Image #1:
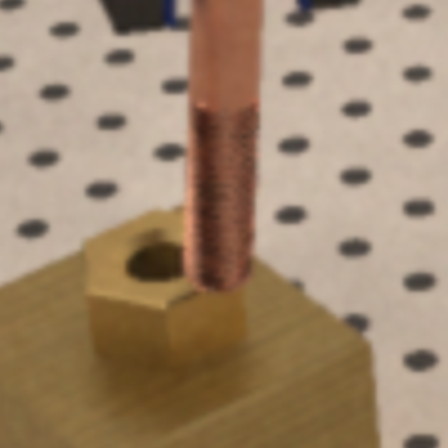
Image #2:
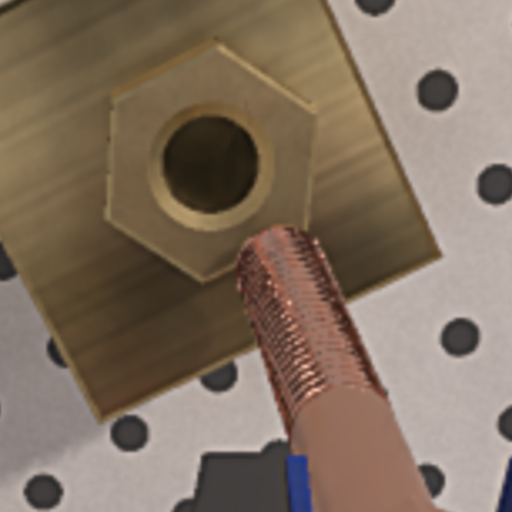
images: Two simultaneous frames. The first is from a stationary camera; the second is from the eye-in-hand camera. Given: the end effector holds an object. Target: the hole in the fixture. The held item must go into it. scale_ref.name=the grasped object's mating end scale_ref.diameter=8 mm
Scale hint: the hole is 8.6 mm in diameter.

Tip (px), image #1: [218, 270]
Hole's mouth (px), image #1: [160, 254]
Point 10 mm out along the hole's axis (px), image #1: [151, 184]
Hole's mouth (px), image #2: [211, 166]
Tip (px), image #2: [278, 265]
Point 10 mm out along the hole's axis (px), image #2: [217, 183]
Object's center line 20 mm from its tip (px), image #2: [319, 372]
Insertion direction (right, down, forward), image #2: [0.01, -0.32, 0.95]
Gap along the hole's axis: 2.3 mm
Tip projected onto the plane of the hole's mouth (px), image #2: [276, 260]
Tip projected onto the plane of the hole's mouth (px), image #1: [220, 287]
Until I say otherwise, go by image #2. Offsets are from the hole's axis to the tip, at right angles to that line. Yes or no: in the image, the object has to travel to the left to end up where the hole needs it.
Yes
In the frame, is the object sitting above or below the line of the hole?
Below
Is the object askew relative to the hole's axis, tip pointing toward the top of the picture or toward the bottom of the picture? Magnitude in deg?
13° up
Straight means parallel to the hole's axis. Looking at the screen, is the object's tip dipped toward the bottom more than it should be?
No
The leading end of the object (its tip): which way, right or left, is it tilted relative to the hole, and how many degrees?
Left, 5°
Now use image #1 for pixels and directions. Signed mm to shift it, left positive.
6.3 mm
